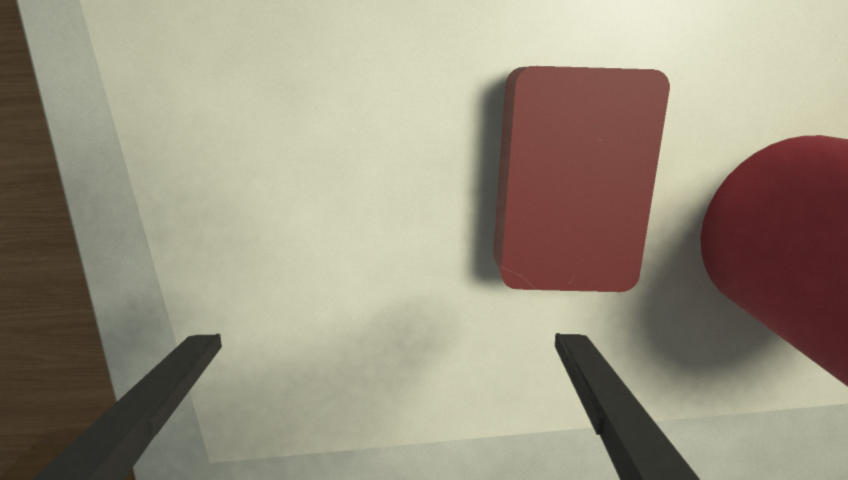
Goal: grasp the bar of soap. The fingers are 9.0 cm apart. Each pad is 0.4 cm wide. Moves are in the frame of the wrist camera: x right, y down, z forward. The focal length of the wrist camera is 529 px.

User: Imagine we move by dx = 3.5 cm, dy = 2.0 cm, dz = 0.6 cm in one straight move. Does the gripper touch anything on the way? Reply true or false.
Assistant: false

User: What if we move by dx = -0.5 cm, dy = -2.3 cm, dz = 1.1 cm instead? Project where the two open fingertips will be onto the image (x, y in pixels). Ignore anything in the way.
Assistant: (217, 254) and (526, 253)

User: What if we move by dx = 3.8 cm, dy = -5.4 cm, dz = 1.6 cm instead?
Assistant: (368, 150) and (667, 150)
